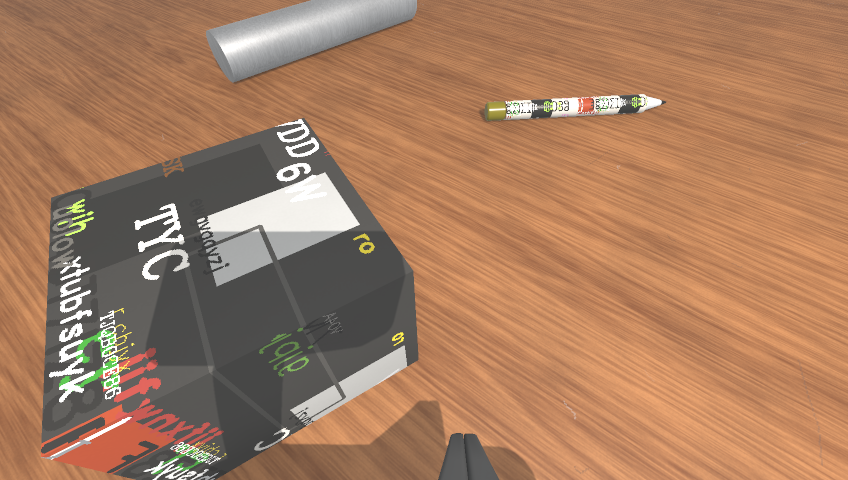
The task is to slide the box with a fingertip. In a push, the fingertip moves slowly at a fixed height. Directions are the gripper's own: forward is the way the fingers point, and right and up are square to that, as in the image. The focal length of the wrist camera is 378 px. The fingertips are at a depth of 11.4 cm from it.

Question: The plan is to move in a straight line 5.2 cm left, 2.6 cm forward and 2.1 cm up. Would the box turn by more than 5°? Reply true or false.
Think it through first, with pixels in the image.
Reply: The push goes from [463, 440] to [315, 336].
In the image, it goes mostly left.
The center of mass is at [253, 287]. Projected to the push's height, it's at [257, 292].
The push's line passes through the center of mass.
Pushing left, through the center of mass, slides it with almost no turn.
Answer: false

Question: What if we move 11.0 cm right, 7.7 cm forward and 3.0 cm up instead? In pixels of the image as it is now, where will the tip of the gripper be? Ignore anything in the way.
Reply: [679, 272]

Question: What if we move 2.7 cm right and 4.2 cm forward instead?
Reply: [520, 366]
